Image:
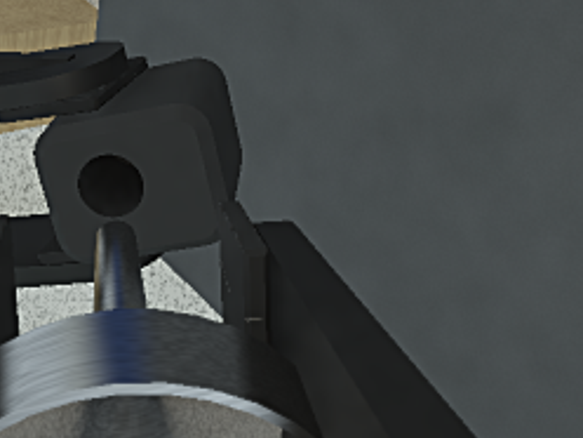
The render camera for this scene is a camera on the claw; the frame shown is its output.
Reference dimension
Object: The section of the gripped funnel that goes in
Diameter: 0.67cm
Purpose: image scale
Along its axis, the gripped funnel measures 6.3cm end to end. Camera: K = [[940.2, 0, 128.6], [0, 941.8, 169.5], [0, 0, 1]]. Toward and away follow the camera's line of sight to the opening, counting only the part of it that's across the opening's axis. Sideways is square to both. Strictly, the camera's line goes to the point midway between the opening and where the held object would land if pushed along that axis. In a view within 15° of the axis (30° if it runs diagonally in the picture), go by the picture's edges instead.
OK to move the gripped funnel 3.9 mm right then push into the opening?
Not yet. That move goes the wrong way. Tilt the gripped funnel's back end 11° left and 6° farther from the camera, pivoting on its tip. Move the gripped funnel 3.9 mm left. Then push it straight in.
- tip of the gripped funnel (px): (116, 238)
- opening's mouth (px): (110, 186)
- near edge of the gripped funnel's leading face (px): (123, 221)
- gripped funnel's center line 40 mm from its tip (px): (126, 414)
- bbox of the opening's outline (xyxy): [77, 154, 143, 217]
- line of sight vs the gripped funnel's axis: 24°
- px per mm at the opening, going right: 6.8
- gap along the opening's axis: 14.1 mm
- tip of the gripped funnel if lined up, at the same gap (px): (90, 225)
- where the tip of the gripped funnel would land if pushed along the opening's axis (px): (133, 198)
